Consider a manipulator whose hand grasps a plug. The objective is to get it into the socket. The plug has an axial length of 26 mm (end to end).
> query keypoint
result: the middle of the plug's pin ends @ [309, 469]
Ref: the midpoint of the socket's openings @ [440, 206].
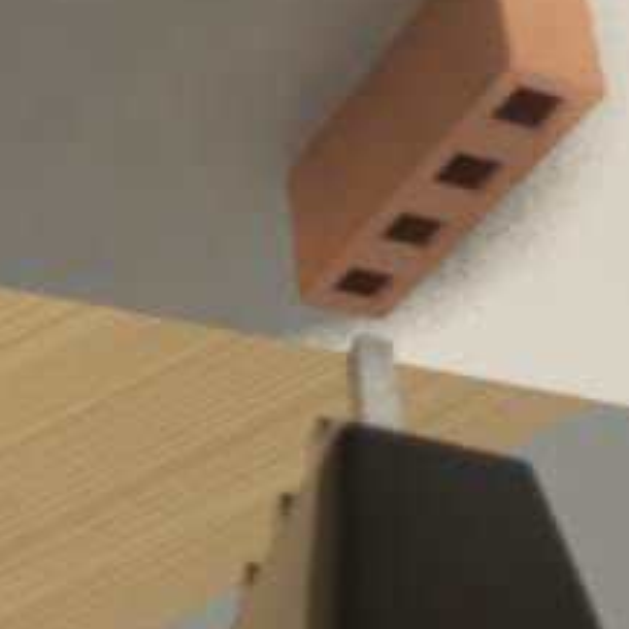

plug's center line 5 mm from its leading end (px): [311, 521]
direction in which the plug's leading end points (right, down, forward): [0.00, -0.70, 0.71]
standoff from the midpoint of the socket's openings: 20.3 mm
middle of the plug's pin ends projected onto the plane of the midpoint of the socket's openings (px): [287, 230]
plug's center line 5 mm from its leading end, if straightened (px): [315, 533]
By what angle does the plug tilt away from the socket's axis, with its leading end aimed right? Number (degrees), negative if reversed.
1
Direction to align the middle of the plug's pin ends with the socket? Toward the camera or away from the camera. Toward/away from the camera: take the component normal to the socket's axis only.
toward
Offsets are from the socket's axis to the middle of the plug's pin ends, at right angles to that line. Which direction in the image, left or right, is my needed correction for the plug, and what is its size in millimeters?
Right, 11.7 mm
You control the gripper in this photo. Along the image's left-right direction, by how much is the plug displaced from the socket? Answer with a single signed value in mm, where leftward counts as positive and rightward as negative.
+11.7 mm
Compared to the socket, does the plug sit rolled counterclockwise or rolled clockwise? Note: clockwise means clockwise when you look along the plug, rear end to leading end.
counterclockwise
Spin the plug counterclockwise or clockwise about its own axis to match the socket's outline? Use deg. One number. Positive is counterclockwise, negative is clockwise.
-7
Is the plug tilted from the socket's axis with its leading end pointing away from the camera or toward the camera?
away
